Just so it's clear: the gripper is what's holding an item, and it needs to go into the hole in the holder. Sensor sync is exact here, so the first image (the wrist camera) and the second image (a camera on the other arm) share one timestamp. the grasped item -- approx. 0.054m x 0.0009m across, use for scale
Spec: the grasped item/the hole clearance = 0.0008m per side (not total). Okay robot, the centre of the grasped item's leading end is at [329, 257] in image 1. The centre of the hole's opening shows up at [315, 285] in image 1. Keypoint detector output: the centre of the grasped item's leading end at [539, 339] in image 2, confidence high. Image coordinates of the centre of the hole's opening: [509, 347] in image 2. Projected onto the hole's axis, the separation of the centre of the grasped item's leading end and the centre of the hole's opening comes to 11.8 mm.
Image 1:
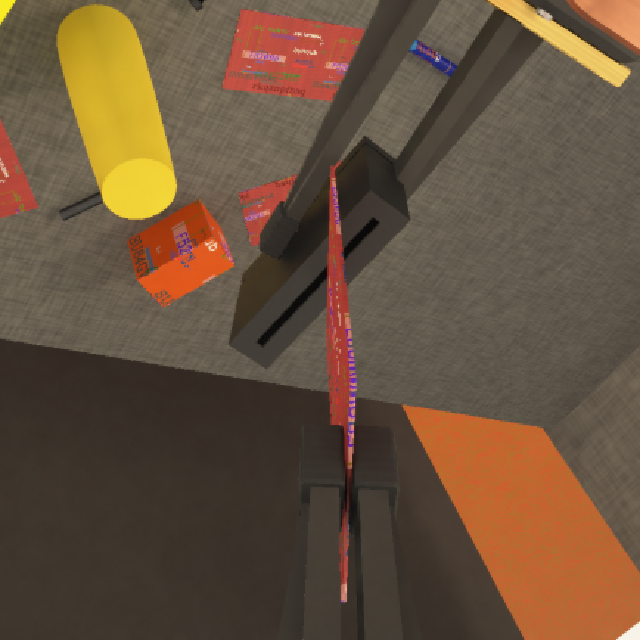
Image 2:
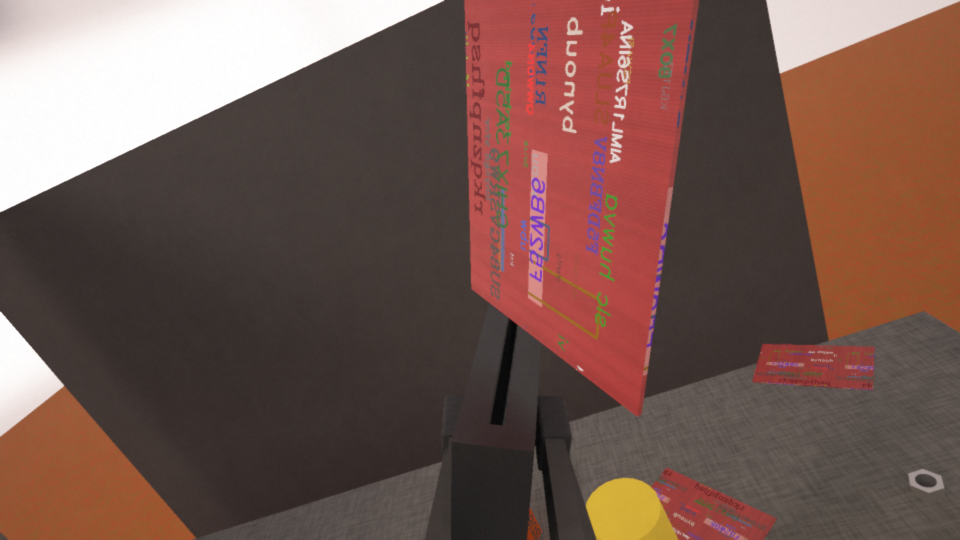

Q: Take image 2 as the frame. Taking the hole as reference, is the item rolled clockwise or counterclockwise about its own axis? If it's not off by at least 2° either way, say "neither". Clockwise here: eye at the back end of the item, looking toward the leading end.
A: counterclockwise
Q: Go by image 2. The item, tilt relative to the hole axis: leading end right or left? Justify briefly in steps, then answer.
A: Leading end at [539, 339]
50 mm back along its center line: [548, 72]
If it were straight, that would be at [560, 72]
The difference has a component of 11.7 px left
At about 6.24 px/mm, that's 11.7 / 6.24 = 1.9 mm
Its back end leans asin(1.9 / 50) = 2° that way, so its leading end points right
Answer: right
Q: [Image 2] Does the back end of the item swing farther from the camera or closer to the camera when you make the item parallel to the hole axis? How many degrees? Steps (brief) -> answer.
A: If it were straight, the item would be seen about 60° from end-on
It's seen about 58° from end-on
Its back end leans 60 - 58 = 2° closer to the camera, so its leading end points farther from the camera
Answer: farther, 2°
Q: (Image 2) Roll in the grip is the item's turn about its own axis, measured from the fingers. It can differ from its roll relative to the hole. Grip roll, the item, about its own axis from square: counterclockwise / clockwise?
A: counterclockwise
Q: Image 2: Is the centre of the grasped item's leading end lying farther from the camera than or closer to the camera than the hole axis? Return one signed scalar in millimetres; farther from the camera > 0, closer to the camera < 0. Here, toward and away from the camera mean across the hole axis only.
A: -15.7
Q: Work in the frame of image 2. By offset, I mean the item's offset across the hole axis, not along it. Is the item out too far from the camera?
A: No
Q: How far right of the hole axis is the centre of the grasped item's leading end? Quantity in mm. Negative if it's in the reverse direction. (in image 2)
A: 6.4
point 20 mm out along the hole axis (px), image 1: [313, 323]
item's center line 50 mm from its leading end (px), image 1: [338, 372]
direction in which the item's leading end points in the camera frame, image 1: [-0.02, -0.48, 0.88]
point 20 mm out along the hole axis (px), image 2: [513, 269]
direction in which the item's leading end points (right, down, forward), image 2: [0.01, 0.91, 0.41]
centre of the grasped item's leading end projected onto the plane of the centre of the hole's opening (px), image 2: [535, 388]
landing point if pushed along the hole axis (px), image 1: [330, 236]
